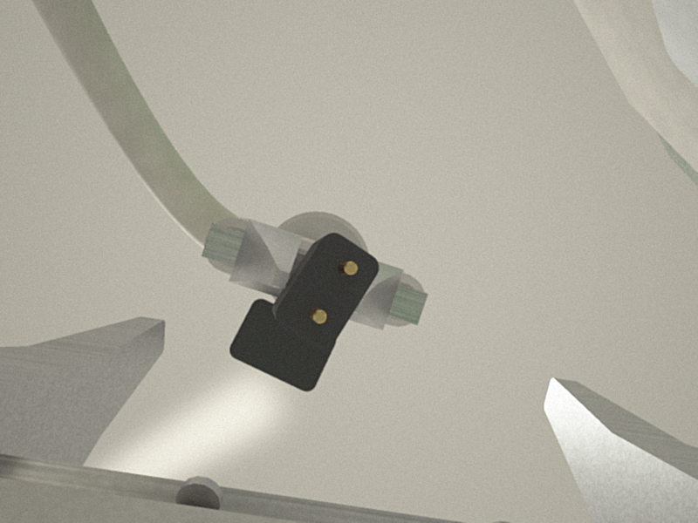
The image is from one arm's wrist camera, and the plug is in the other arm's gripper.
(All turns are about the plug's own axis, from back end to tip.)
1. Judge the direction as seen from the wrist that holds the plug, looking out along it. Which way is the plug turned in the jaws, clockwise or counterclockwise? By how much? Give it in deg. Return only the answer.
Counterclockwise, 15 deg

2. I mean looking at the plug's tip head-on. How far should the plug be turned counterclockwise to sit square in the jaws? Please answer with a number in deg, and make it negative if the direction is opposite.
15
